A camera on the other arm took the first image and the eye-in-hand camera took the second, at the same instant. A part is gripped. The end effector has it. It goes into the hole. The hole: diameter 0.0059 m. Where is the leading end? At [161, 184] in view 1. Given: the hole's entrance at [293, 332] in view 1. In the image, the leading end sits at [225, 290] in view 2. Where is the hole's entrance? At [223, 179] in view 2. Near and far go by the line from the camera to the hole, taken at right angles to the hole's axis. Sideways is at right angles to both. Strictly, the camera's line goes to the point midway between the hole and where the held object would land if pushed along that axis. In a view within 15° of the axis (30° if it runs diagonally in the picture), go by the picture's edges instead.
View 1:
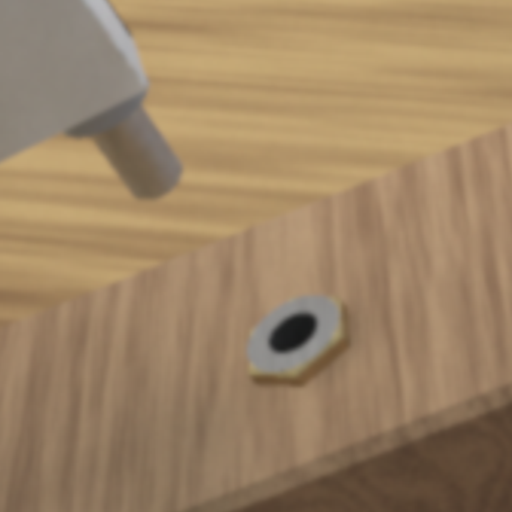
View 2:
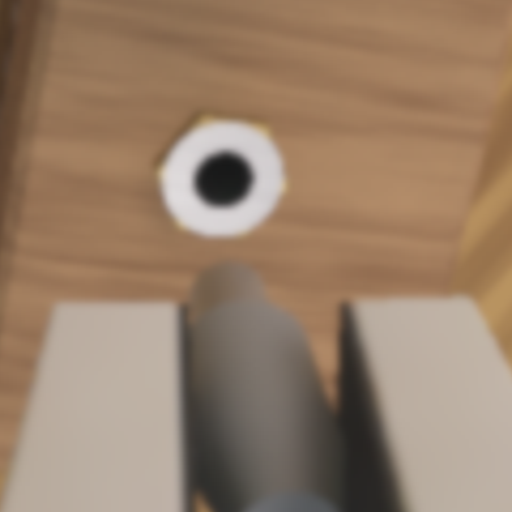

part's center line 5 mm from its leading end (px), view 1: [135, 148]
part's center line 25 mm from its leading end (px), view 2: [271, 470]
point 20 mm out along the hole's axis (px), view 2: [264, 268]
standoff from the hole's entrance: 2.7 cm
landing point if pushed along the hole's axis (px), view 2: [177, 166]
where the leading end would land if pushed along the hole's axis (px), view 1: [288, 363]

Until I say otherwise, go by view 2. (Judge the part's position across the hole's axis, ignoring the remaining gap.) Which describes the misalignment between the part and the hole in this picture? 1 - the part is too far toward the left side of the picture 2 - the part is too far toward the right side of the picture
1

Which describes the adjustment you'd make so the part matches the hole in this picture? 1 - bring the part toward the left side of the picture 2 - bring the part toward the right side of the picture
2

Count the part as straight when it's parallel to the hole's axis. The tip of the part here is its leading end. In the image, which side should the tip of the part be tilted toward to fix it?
Left

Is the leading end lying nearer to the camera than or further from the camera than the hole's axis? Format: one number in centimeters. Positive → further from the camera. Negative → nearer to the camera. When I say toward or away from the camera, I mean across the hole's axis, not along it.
-0.3

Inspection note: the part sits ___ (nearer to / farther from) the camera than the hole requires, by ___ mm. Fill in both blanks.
Nearer to, 3 mm

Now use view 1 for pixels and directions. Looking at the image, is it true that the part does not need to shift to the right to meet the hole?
No

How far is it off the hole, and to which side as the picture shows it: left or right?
2 mm to the left
